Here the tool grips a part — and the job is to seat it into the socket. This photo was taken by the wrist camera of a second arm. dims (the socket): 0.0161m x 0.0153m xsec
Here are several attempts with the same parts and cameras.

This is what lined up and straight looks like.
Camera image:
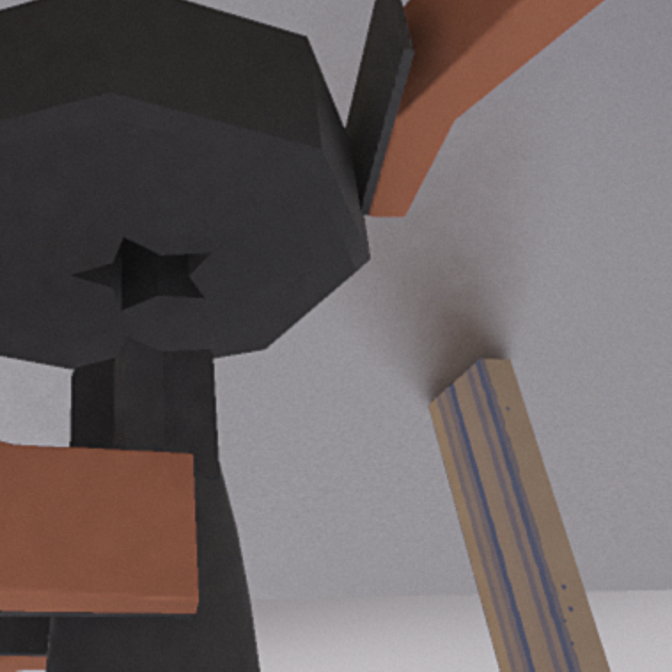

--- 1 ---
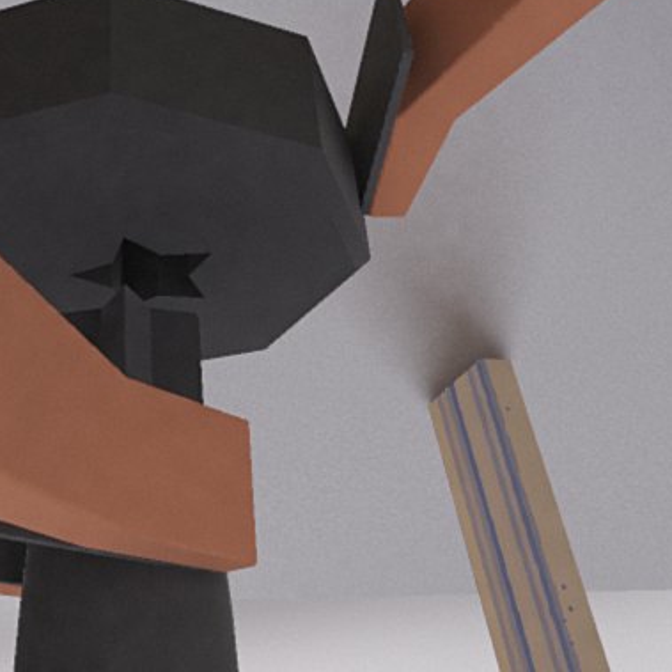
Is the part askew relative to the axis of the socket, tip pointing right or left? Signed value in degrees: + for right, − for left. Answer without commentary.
0
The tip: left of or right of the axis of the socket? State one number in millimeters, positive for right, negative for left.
-2
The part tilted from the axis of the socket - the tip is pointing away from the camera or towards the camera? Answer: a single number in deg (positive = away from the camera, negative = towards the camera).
+6
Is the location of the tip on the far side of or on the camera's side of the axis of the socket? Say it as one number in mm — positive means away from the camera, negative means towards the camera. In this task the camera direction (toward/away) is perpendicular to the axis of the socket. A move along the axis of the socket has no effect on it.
-1
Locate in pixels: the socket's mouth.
[146, 275]
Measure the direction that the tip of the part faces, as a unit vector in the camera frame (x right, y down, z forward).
[0.01, -0.74, 0.68]
